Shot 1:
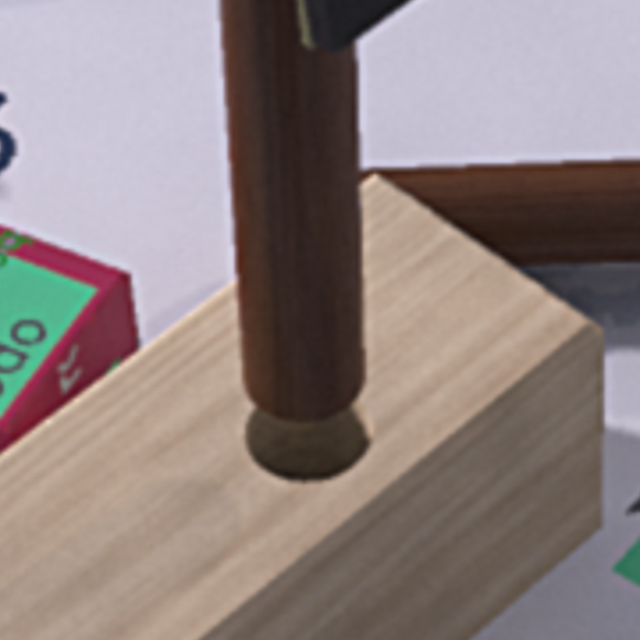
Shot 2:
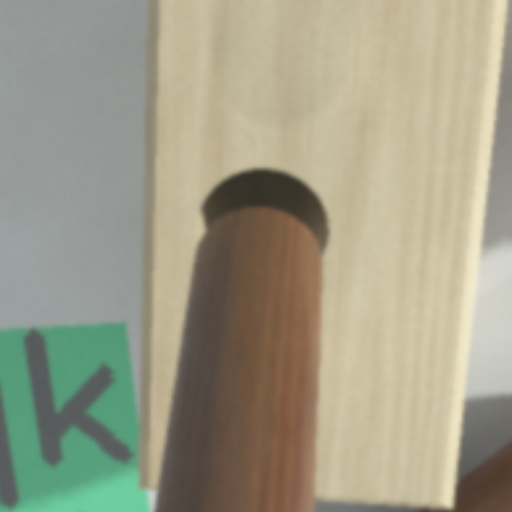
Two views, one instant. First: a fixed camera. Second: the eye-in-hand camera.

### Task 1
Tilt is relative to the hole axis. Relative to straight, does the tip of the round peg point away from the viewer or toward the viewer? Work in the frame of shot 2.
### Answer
toward

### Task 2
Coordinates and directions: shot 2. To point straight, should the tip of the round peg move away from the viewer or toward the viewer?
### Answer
away

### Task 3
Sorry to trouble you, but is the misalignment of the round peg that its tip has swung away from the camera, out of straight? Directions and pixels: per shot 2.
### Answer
No
